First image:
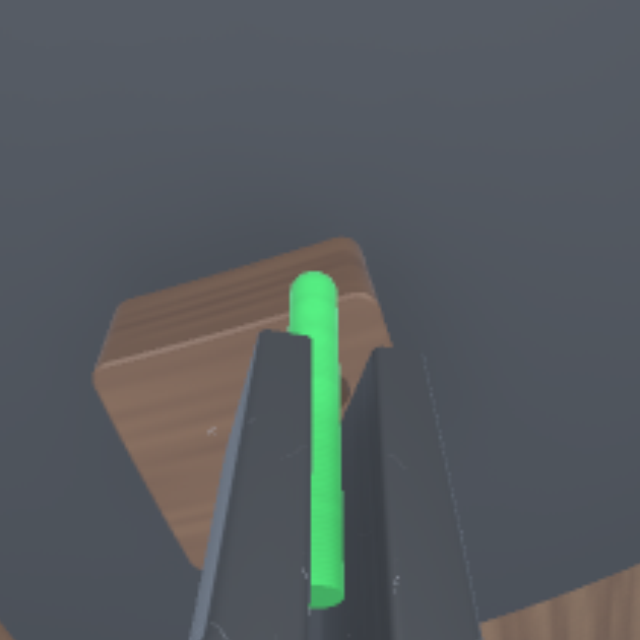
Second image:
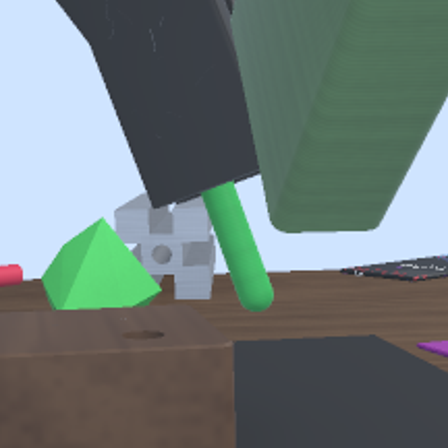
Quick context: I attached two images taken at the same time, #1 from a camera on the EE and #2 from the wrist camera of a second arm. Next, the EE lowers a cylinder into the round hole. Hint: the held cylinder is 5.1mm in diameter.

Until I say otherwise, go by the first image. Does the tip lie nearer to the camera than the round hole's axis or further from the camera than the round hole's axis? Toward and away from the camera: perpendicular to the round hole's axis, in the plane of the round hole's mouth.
Nearer
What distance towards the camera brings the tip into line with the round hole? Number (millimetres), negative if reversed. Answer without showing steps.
-17.8
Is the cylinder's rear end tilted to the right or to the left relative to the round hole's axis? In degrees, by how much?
6° left
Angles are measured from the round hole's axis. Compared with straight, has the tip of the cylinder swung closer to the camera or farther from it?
closer
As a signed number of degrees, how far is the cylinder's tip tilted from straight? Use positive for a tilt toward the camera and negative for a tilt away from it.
+18°
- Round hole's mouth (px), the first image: (323, 392)
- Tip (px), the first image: (313, 278)
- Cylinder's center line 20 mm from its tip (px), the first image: (312, 424)
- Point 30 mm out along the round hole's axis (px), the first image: (348, 562)
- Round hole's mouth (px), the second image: (143, 334)
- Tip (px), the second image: (261, 310)
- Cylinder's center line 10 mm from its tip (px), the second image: (238, 247)
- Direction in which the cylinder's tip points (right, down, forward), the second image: [0.33, 0.94, -0.07]
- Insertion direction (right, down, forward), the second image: [0.04, 0.99, 0.09]
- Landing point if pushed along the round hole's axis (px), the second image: (262, 334)
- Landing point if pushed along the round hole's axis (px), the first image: (311, 265)
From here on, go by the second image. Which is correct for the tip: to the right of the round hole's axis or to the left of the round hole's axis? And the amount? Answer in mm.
17.8 mm right
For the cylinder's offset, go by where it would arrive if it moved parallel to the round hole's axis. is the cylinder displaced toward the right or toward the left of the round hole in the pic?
toward the right
